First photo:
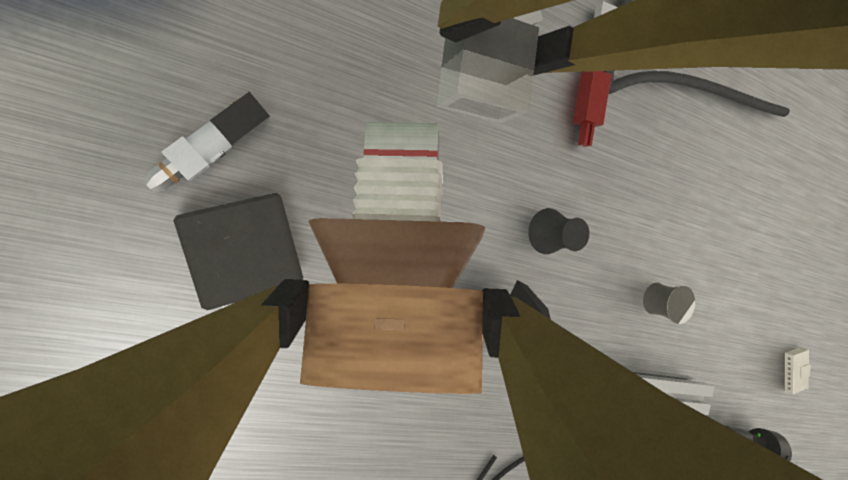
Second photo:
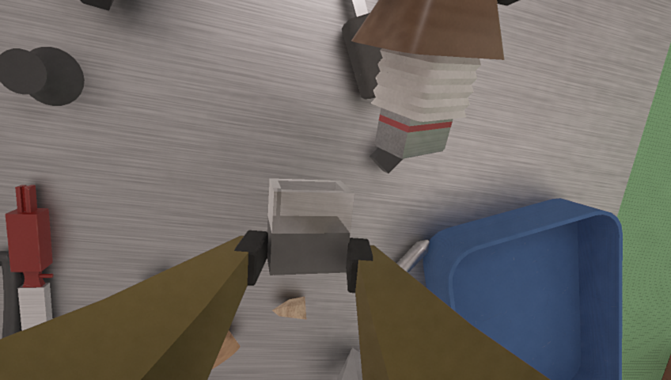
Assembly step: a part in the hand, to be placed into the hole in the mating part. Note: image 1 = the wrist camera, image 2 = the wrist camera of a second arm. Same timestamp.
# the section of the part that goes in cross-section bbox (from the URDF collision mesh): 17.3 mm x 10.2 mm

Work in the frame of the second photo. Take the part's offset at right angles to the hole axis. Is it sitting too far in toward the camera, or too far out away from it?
Too far in toward the camera
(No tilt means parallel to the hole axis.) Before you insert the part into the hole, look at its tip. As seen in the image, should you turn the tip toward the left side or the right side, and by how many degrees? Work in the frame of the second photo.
The right side, 3 degrees
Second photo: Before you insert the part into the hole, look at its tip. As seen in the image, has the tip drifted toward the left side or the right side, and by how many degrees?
The left side, 3 degrees
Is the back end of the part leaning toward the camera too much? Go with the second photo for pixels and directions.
Yes
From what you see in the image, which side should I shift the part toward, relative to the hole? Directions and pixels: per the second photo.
The left
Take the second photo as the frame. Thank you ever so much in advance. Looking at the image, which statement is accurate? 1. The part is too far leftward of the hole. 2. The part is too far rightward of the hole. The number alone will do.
2
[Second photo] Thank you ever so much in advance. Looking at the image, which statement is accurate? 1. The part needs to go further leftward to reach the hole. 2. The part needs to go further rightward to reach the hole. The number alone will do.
1
